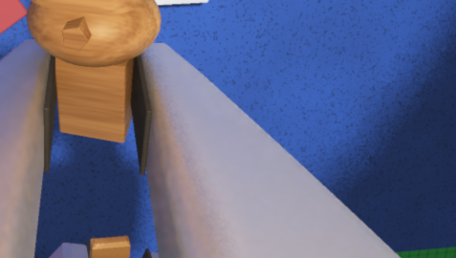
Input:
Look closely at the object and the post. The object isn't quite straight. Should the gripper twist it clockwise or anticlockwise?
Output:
anticlockwise
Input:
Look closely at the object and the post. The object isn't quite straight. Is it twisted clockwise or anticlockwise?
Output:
clockwise
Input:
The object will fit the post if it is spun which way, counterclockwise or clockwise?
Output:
counterclockwise
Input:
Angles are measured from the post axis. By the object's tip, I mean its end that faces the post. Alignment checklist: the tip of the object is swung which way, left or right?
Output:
right
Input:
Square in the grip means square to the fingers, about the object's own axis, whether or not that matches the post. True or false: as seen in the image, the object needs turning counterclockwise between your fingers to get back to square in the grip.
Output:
True
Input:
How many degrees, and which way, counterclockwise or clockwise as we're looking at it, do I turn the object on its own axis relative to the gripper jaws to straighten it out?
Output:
15 degrees counterclockwise
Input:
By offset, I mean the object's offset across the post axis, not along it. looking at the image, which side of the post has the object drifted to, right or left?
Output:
left
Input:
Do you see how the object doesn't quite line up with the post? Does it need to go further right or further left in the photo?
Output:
It needs to go further right.
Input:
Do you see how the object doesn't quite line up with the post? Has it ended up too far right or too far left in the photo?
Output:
It's ended up too far left.
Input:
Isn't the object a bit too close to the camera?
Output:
No
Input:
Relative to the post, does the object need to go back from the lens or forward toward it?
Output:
Forward toward the lens, 3.4 mm.
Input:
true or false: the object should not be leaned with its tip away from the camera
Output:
true
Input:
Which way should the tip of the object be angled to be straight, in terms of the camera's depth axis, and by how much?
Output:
Toward the camera, 8°
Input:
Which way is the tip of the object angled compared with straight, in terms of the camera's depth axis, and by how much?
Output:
Away from the camera, 8°
